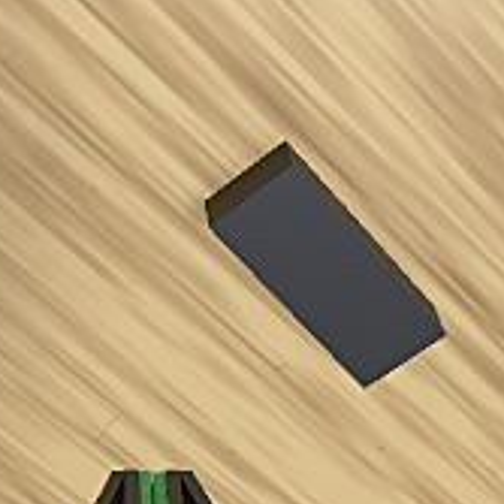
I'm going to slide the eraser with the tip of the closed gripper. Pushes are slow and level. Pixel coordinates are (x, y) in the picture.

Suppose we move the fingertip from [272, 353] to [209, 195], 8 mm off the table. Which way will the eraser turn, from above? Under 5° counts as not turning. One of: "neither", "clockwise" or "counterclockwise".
clockwise
